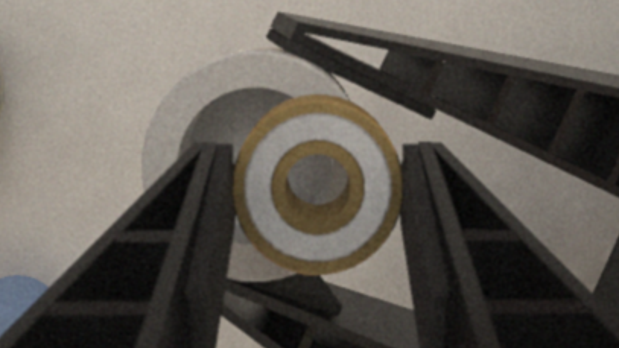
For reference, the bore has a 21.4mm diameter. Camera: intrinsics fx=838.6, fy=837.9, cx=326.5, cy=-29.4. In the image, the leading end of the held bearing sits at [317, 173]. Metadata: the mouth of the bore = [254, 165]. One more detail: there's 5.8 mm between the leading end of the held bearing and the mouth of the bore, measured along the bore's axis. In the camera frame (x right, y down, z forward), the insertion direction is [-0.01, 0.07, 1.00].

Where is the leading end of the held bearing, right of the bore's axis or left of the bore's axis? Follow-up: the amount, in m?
0.009 m right
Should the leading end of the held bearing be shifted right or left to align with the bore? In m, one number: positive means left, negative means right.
0.009
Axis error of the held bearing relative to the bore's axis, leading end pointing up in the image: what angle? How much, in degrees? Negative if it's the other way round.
0
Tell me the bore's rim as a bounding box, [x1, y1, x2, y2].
[177, 87, 332, 244]
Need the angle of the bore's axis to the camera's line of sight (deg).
10
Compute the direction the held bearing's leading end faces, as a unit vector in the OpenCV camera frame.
[-0.01, 0.07, 1.00]
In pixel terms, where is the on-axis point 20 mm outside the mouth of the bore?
[241, 194]
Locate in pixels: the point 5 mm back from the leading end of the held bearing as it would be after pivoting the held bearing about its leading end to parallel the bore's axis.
[317, 180]
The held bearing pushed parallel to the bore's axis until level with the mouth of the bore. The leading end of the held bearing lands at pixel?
[317, 166]
